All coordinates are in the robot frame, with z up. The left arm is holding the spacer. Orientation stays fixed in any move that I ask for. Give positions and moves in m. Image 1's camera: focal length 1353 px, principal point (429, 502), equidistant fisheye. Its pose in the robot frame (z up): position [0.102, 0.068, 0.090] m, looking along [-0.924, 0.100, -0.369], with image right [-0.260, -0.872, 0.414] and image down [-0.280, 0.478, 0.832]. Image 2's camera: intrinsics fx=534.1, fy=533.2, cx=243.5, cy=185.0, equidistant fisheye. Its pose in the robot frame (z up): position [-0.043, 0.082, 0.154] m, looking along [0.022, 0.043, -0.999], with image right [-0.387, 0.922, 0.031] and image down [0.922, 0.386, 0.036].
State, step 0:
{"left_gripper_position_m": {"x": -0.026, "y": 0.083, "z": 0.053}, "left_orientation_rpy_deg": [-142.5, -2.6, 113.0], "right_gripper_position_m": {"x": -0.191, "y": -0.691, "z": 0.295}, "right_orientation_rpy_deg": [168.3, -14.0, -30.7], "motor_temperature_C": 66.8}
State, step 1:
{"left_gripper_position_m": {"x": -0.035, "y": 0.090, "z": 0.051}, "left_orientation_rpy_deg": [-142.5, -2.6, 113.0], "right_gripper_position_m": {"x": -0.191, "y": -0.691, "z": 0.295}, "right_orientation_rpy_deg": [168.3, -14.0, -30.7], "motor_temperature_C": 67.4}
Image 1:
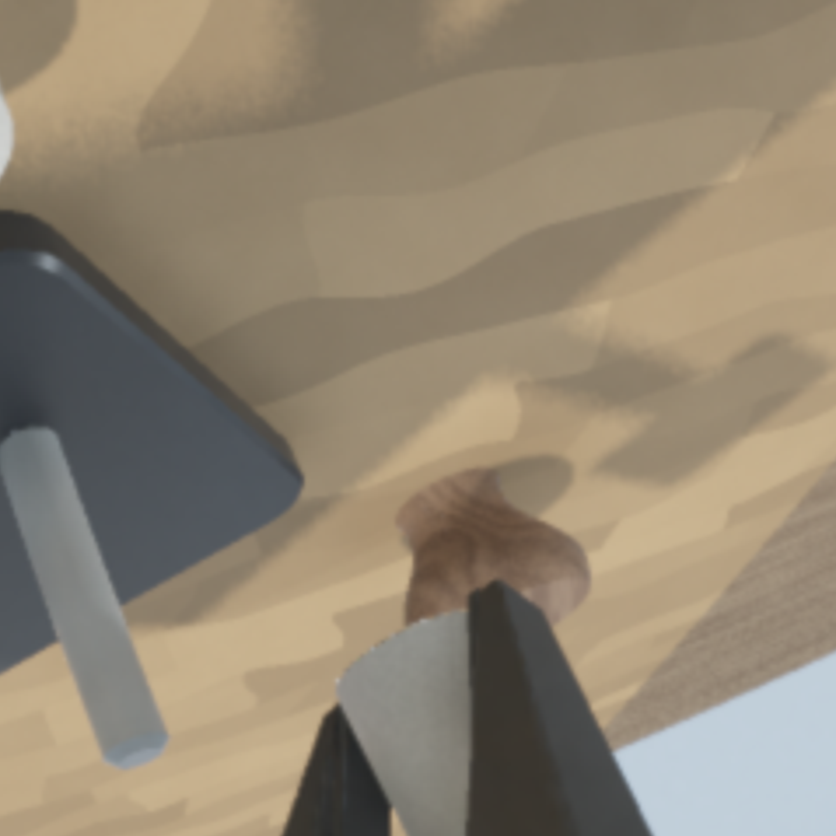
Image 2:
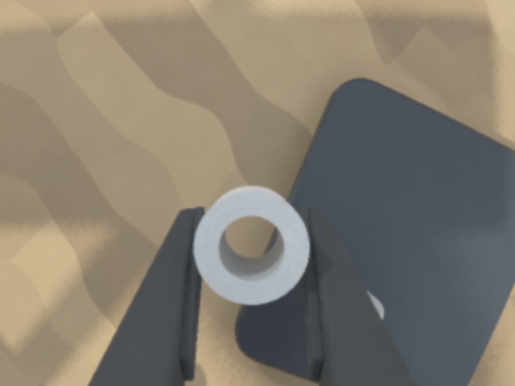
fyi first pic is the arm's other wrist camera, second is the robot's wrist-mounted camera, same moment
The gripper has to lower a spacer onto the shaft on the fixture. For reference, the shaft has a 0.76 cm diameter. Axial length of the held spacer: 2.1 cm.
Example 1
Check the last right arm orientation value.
[168.3, -14.0, -30.7]

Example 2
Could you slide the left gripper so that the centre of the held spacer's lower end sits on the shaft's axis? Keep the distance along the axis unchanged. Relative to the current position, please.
{"x": 0.007, "y": 0.030, "z": 0.000}

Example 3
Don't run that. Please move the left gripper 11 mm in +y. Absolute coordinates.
{"x": -0.035, "y": 0.101, "z": 0.051}
